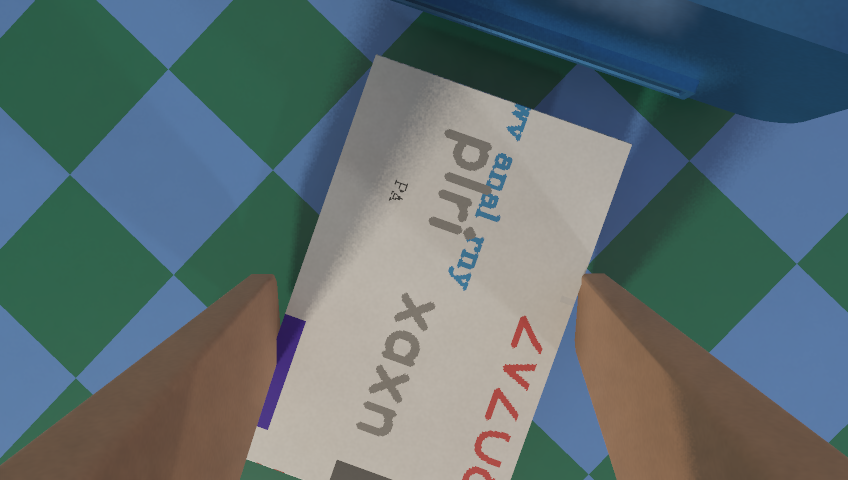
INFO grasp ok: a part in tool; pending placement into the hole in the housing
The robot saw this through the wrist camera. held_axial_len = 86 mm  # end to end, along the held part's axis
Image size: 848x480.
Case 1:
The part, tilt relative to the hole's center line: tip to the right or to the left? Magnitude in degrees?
0°
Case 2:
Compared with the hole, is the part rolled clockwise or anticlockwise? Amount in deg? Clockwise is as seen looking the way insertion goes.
0°
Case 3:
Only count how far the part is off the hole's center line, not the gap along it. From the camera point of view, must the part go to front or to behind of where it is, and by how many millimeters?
To front, 9.1 mm
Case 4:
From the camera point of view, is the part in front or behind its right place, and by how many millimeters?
Behind, 9.1 mm
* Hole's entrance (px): (537, 44)
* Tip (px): (503, 98)
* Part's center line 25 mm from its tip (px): (461, 217)
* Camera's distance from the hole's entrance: 13.5 cm
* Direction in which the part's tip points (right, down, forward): [0.33, -0.94, -0.03]
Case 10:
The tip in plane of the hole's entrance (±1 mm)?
No
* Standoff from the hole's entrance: 9.6 mm
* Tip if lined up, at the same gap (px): (520, 94)
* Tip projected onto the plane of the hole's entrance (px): (519, 53)
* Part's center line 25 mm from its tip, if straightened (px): (462, 217)
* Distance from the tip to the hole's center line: 9.5 mm
